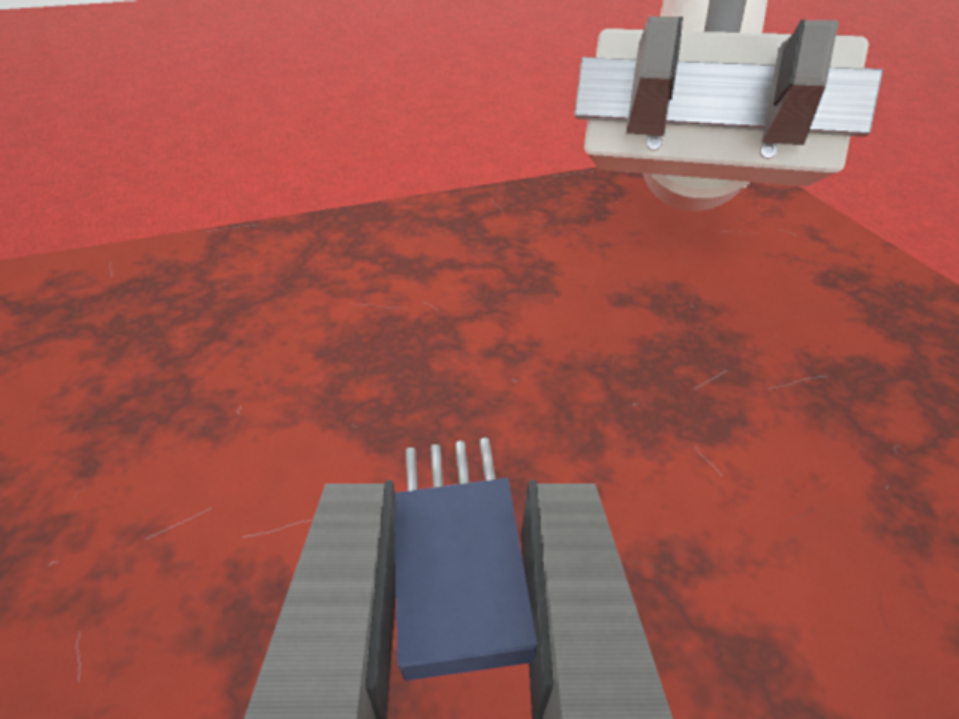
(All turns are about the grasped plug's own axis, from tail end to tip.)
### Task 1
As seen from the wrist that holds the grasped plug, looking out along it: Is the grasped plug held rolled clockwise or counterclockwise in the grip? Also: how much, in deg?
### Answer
4.9 degrees counterclockwise
